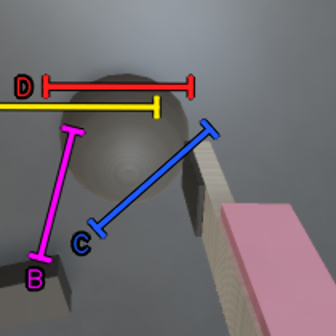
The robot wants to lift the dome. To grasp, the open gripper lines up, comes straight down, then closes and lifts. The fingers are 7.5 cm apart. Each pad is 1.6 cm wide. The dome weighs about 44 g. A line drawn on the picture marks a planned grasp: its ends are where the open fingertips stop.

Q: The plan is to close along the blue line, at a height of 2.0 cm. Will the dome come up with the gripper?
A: No
